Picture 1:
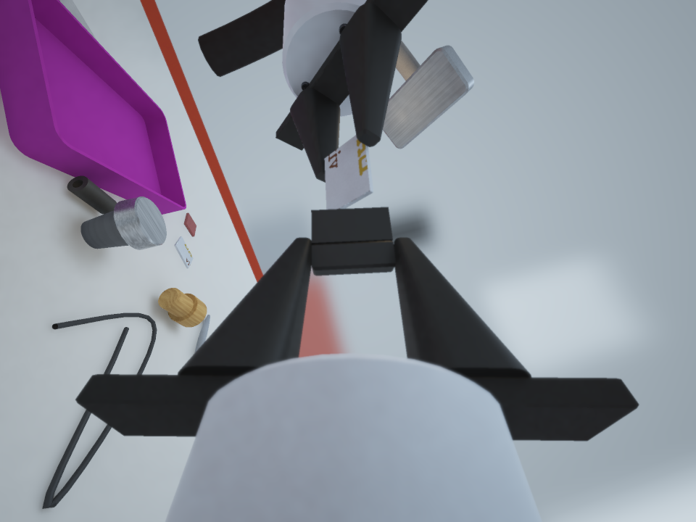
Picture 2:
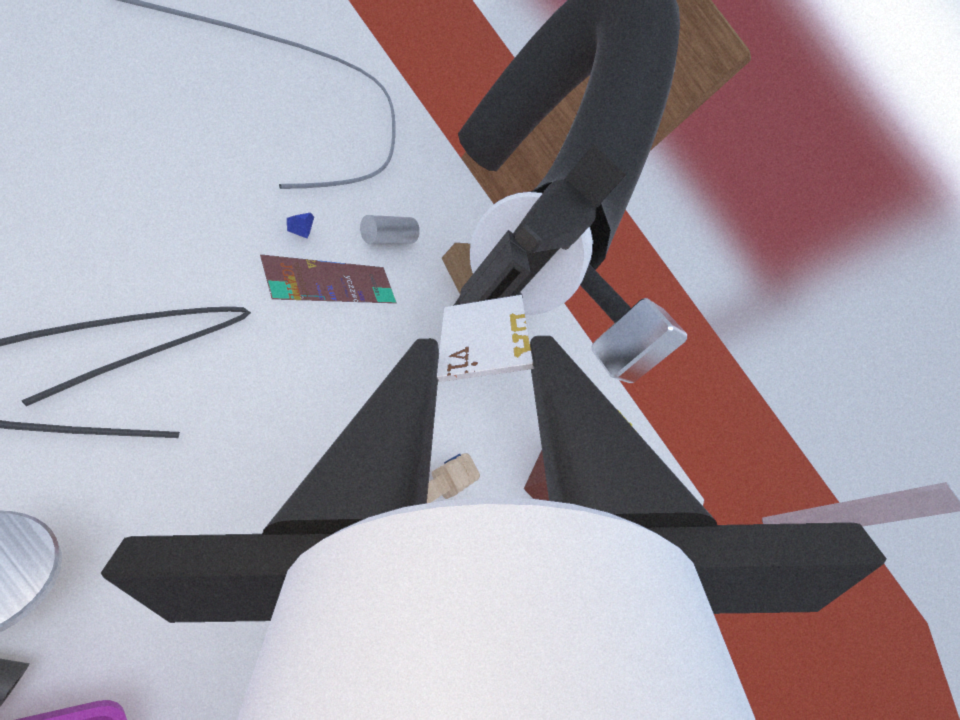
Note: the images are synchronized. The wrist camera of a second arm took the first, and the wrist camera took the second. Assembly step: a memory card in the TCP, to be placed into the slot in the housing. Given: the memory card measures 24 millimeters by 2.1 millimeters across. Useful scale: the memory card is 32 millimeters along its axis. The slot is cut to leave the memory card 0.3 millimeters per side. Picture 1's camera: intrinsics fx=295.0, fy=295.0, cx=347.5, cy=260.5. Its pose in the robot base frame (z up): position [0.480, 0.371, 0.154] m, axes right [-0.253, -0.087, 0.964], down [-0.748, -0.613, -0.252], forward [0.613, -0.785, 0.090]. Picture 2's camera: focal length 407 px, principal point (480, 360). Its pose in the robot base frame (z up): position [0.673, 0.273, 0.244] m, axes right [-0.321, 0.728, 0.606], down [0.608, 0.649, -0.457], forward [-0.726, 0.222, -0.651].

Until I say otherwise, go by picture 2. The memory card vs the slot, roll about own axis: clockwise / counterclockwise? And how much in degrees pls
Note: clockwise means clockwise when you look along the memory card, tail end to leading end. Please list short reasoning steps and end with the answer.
Across its leading end, its midline runs from (445, 309) to (522, 297)
Matched to the slot, that would run from (461, 329) to (507, 275)
So it's rolled about 43° clockwise
=> clockwise, 43°
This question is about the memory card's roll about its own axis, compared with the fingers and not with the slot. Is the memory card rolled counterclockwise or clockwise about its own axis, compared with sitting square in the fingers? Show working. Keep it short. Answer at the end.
Across its leading end, its midline runs from (445, 309) to (522, 297)
Square in the fingers, that would run from (444, 304) to (522, 302)
So it's rolled about 9° counterclockwise
=> counterclockwise
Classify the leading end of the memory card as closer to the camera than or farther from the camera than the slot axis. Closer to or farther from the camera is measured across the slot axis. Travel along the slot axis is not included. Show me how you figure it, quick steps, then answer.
Picture 2: leading end at (483, 303), slot at (493, 299)
Picture 1: leading end at (348, 204), slot at (349, 213)
Let g be the gap along the axis, d the offset away from picture 2's camera, and s the offset to the right in picture 2
s ≈ -3.2 mm
In picture 2 it looks 1.2 mm out along the axis: 0.52 g + 0.85 d + 0.02 s = 1.2
In picture 1 it looks 3.5 mm out along the axis: 0.84 g + 0.36 d + 0.4 s = 3.5
Solving: g = 6.8 mm, d = -2.7 mm
=> closer
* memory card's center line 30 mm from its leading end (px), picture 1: (344, 148)
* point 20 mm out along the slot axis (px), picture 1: (346, 172)
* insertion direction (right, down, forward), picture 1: [0.06, 0.91, -0.40]
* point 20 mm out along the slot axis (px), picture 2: (495, 335)
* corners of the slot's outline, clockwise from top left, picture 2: (513, 268), (520, 273), (474, 326), (467, 322)
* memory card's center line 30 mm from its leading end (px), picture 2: (484, 367)
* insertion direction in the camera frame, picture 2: [-0.01, -0.64, 0.77]
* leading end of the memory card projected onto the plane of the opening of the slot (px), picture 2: (482, 292)
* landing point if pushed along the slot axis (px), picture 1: (349, 219)
